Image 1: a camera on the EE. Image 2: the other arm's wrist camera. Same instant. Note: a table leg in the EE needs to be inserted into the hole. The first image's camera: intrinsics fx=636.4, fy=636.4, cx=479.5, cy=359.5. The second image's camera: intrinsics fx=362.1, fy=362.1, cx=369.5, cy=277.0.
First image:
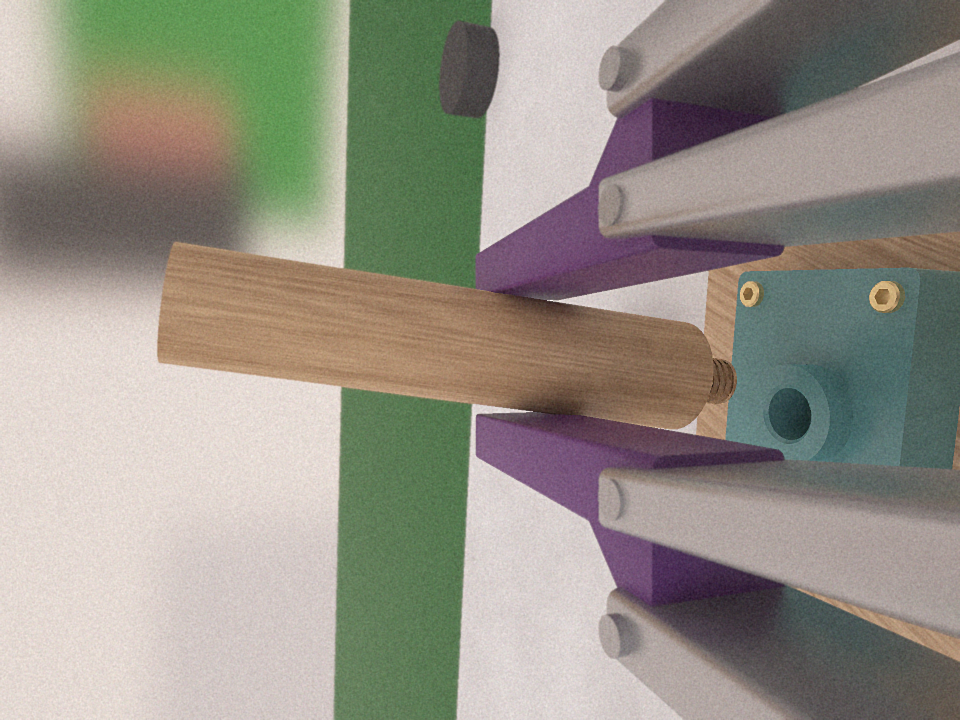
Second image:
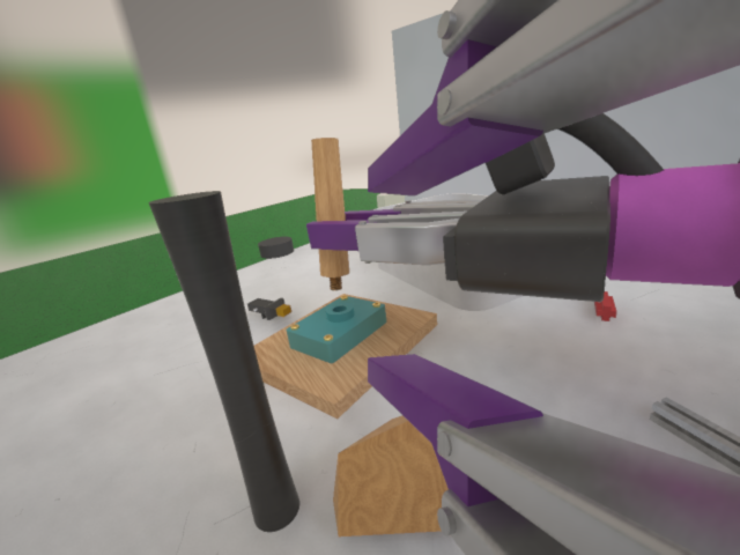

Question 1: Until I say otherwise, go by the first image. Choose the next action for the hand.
Tilt the table leg's back end 7.2° down in the image, pivoting on its tip. Move the table leg 7.2 mm down in the image and 5.2 mm closer to the camera. Then push it straight in.
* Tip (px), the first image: x=721, y=382
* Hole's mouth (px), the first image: x=786, y=414
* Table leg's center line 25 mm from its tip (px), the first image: x=623, y=368
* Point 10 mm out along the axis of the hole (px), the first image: x=749, y=415
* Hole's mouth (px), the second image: x=339, y=308
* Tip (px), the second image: x=336, y=289
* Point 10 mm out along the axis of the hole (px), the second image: x=337, y=296
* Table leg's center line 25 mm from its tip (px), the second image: x=333, y=257
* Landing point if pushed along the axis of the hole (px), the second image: x=338, y=303
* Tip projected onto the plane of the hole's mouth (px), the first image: x=765, y=381
